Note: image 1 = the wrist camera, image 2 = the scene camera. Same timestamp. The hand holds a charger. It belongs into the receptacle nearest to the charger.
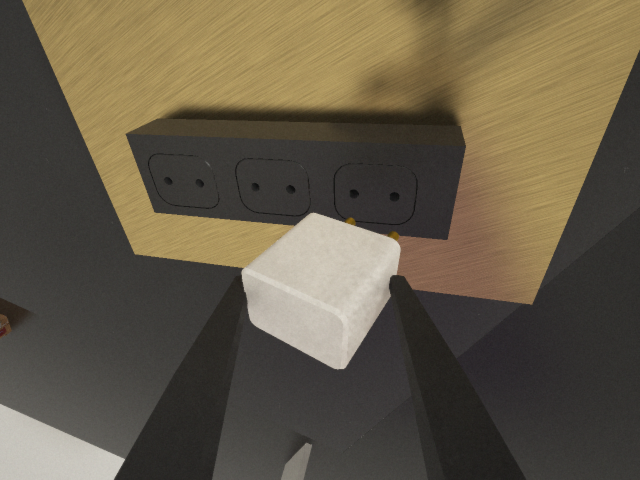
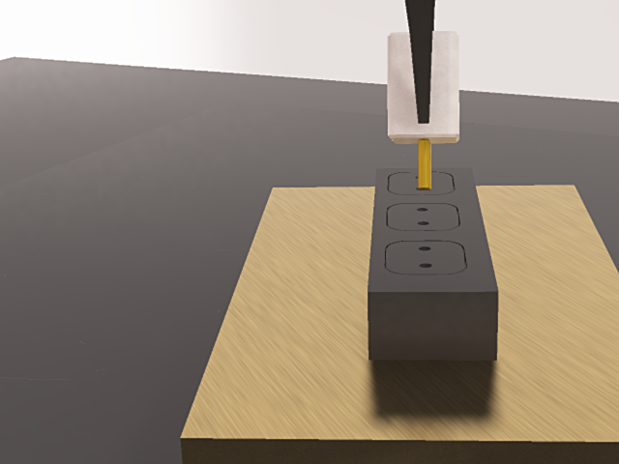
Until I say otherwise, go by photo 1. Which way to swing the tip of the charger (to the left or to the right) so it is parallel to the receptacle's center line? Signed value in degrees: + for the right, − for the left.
-17.8
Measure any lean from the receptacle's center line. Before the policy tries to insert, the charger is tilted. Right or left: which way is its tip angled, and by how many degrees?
Right, 17.8 degrees
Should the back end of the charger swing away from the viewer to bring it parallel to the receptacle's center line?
no
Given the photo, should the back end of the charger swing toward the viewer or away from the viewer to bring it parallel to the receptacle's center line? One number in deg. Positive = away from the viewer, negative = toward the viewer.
-3.0
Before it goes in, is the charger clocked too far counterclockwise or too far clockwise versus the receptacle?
clockwise
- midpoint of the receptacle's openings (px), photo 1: (373, 195)
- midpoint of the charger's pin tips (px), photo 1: (372, 228)
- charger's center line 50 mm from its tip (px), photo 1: (303, 306)
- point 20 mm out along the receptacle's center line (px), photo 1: (368, 217)
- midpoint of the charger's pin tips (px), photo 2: (424, 189)
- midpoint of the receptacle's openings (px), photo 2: (425, 256)
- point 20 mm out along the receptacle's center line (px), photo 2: (425, 207)
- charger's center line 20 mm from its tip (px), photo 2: (424, 136)
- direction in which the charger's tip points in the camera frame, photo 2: [0.01, 1.00, 0.01]
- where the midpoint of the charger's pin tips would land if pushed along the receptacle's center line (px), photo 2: (424, 259)
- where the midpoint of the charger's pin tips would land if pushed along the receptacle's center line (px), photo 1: (379, 196)
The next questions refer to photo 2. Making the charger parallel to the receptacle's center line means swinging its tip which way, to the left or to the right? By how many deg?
left, 0.3°
